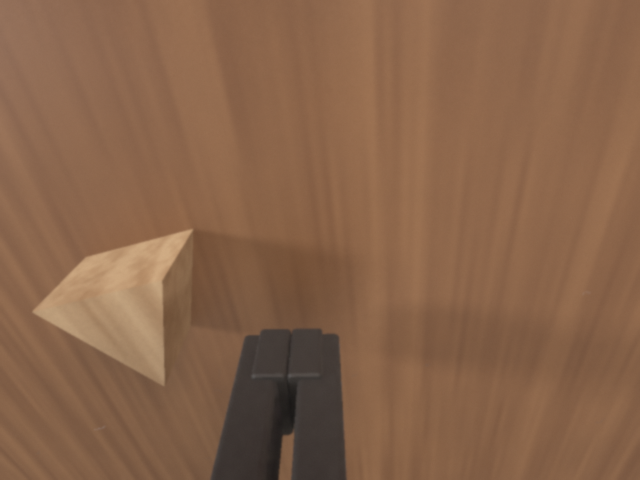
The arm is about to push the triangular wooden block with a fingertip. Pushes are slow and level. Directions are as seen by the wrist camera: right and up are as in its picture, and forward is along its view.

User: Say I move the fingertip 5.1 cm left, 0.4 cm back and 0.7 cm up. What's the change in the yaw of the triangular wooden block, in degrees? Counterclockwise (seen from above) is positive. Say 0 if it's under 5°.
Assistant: -61
